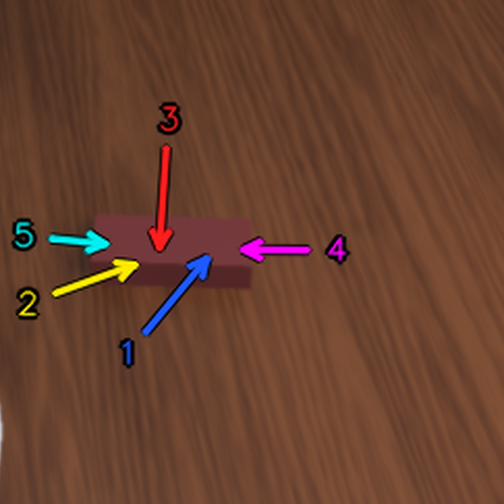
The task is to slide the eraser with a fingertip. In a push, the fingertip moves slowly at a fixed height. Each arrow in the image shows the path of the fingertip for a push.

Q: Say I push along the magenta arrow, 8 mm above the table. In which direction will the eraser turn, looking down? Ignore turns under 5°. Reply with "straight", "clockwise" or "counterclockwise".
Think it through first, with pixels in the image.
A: The push goes from (307, 250) to (243, 249).
In the image, it goes mostly left.
The center of mass is at (172, 251).
The push's line passes through the center of mass.
Pushing left, through the center of mass, slides it with almost no turn.
Answer: straight
